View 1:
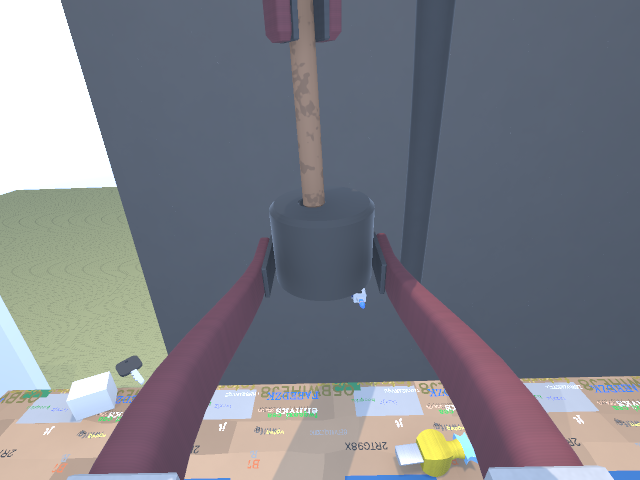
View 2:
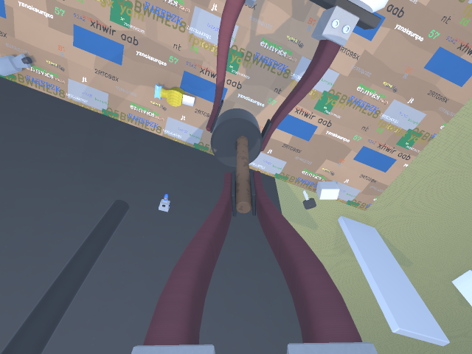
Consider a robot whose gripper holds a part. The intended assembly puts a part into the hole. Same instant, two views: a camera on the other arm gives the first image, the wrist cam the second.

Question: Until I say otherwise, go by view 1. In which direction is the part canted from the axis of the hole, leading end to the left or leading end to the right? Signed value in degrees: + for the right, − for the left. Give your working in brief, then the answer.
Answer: Leading end at [314, 205]
50 mm back along its center line: [302, 45]
If it were straight, that would be at [306, 42]
The difference has a component of 4.0 px to the left
At about 3.39 px/mm, that's 4.0 / 3.39 = 1.2 mm
Its back end leans asin(1.2 / 50) = 1° that way, so its leading end points to the right
Answer: 1

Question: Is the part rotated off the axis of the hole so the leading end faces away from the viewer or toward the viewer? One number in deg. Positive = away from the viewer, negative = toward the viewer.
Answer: -6

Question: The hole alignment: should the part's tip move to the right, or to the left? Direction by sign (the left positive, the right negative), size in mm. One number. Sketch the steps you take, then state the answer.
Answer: Leading end at [314, 205], hole at [311, 201]
Gap along the axis ≈ 0.5 mm
Pushed straight in, it lands at [314, 206]
Its miss has a component of 2.4 px to the right
Scale that way ≈ 2.71 px/mm
Offset = 2.4 / 2.71 = 0.9 mm
Answer: 0.9

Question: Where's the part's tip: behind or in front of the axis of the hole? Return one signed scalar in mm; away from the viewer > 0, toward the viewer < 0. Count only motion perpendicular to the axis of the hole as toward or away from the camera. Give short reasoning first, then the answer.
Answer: View 1: leading end at [314, 205], hole at [311, 201]
View 2: leading end at [242, 140], hole at [241, 145]
Let g be the gap along the axis, d the offset away from view 1's camera, and s the offset to the right in view 1
s ≈ 0.9 mm
In view 1 it looks -1.2 mm out along the axis: 0.93 g + 0.36 d = -1.2
In view 2 it looks -4.0 mm out along the axis: 0.37 g + 0.85 d - 0.38 s = -4.0
Solving: g = 0.5 mm, d = -4.5 mm
Answer: -4.5
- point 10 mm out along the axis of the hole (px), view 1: [310, 175]
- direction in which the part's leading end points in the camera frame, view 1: [0.07, 0.92, 0.38]
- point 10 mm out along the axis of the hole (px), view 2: [241, 151]
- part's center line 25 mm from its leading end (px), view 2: [242, 157]
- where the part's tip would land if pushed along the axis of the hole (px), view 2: [242, 140]
